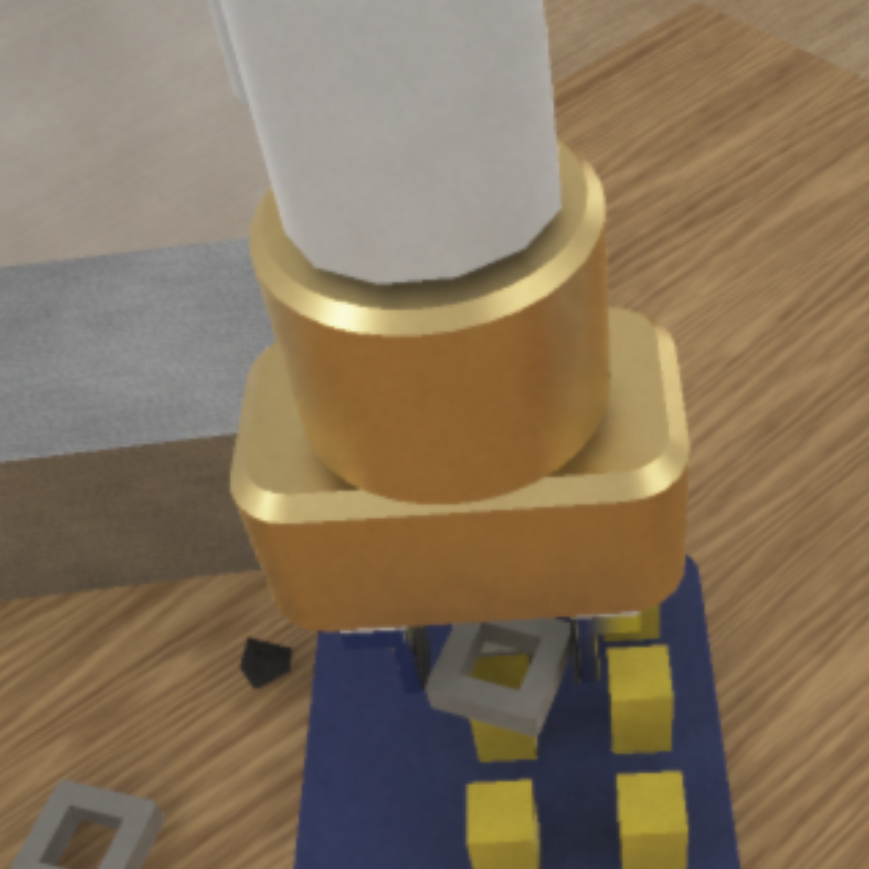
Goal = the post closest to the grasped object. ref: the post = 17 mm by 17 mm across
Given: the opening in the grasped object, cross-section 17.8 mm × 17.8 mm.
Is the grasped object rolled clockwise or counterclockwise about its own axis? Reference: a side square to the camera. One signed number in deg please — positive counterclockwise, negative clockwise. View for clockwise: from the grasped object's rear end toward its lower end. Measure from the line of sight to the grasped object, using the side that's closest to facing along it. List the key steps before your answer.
Across its lower end, its midline runs from [450, 660] to [557, 689]
Square to the camera, that would run from [446, 684] to [559, 664]
So it's rolled about 29° clockwise
Answer: -29
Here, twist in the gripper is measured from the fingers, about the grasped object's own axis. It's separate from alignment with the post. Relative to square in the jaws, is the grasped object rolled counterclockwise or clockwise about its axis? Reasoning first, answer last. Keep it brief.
Across its lower end, its midline runs from [450, 660] to [557, 689]
Square in the fingers, that would run from [446, 677] to [560, 671]
So it's rolled about 21° clockwise
Answer: Clockwise
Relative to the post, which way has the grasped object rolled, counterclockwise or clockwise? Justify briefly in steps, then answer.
Across its lower end, its midline runs from [450, 660] to [557, 689]
Matched to the post, that would run from [446, 677] to [560, 671]
So it's rolled about 21° clockwise
Answer: Clockwise
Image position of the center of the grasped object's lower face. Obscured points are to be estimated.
[503, 674]
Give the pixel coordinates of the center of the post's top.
[498, 681]
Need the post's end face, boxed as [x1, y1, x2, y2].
[468, 653, 529, 709]
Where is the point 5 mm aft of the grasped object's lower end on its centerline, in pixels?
[501, 664]
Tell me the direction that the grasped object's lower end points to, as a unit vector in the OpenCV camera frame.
[0.07, 0.64, 0.77]
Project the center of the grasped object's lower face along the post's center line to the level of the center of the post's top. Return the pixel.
[504, 677]
